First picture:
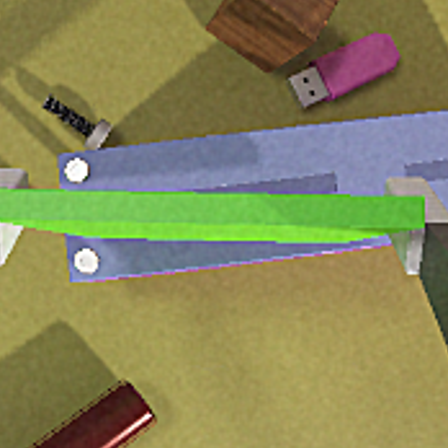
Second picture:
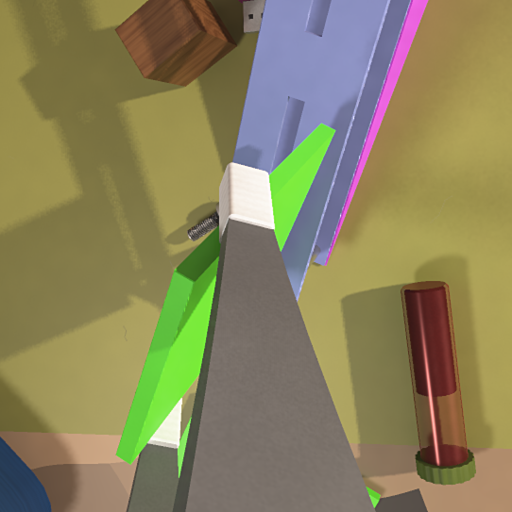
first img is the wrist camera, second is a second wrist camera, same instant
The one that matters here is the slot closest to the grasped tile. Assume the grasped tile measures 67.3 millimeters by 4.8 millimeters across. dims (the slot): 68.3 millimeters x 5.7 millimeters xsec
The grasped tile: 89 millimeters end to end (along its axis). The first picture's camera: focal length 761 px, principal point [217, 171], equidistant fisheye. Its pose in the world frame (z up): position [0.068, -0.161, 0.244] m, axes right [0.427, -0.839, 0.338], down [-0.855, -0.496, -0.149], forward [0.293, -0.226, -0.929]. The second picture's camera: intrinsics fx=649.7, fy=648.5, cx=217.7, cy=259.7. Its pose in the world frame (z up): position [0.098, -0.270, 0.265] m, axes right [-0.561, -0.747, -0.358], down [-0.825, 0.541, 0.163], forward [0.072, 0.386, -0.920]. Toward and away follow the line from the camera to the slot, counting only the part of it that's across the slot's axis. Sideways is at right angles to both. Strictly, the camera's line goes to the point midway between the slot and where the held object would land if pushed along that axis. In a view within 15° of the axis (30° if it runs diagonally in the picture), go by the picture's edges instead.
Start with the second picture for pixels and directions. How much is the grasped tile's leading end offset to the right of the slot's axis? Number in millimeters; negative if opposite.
9
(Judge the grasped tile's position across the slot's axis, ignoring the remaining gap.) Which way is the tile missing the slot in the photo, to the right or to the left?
It's missing it to the right.
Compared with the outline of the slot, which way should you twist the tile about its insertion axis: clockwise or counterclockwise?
Twist it counterclockwise.
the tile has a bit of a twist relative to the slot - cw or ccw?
cw
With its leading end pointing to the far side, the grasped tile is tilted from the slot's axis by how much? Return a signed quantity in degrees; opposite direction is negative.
-2
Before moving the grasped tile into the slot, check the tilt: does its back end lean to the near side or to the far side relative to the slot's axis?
Far side
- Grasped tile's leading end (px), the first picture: [216, 231]
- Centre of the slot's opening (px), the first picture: [214, 197]
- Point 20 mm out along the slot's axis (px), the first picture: [215, 190]
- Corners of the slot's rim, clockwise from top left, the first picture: [90, 201], [335, 172], [337, 192], [92, 221]
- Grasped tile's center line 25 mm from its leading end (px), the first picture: [213, 227]
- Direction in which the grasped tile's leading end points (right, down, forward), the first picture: [0.03, 0.12, 0.99]
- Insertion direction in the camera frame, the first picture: [-0.02, 0.12, 0.99]
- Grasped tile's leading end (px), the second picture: [290, 213]
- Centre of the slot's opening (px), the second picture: [273, 193]
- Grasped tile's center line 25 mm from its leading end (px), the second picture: [260, 249]
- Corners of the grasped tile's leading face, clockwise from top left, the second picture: [321, 122], [335, 130], [264, 288], [252, 282]
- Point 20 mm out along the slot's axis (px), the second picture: [249, 216]
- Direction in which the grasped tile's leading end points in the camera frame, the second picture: [0.45, -0.49, 0.75]
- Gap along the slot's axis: 8 mm
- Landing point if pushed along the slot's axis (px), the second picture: [298, 204]
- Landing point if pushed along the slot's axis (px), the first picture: [216, 232]
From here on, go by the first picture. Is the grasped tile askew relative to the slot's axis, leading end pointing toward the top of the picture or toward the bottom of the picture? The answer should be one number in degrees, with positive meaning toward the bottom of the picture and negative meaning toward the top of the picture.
0
